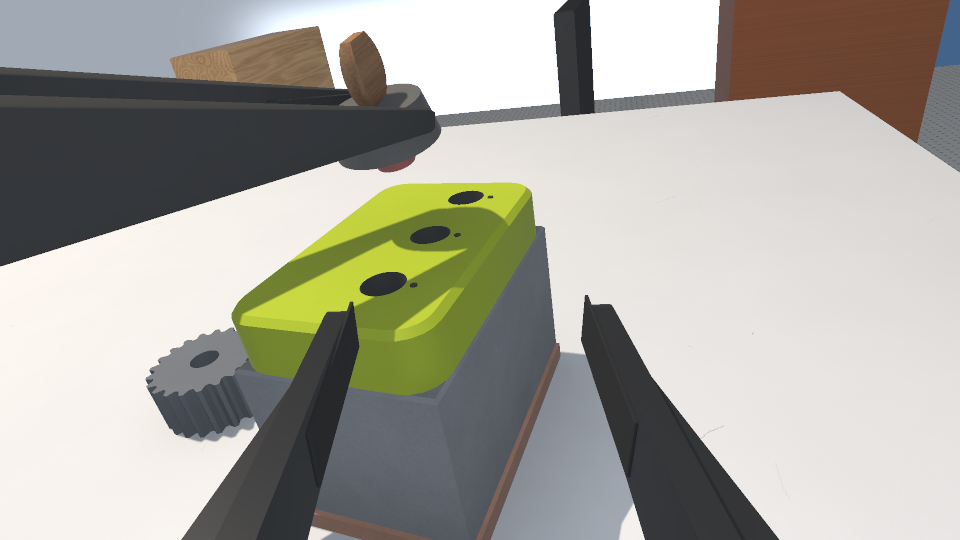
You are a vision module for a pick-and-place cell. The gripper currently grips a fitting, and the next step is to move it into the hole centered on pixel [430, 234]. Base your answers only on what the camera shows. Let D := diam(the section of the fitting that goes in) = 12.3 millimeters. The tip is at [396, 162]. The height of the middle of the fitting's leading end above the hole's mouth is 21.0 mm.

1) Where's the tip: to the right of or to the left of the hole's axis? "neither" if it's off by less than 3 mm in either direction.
left
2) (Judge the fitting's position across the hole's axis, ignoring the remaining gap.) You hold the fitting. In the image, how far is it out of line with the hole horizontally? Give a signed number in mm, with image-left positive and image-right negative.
+5.3 mm
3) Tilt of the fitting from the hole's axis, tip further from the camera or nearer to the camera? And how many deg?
further, 8.2°
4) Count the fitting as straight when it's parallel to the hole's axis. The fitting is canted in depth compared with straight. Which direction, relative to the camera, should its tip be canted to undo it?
Toward the camera
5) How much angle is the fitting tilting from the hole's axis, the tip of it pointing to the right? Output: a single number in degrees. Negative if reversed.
6.4
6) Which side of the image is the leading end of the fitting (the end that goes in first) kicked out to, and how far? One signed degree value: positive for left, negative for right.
-6.4°
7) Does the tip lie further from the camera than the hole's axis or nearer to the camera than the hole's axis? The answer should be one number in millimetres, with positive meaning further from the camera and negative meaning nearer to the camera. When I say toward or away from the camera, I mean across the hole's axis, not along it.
10.2
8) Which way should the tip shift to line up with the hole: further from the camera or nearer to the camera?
nearer
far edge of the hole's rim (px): [428, 226]
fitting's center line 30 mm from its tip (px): [361, 64]
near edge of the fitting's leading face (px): [398, 170]
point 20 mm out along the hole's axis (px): [417, 172]
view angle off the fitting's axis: 66.2°
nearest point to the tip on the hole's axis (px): [416, 168]
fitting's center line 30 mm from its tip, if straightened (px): [373, 58]
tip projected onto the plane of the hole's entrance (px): [410, 225]
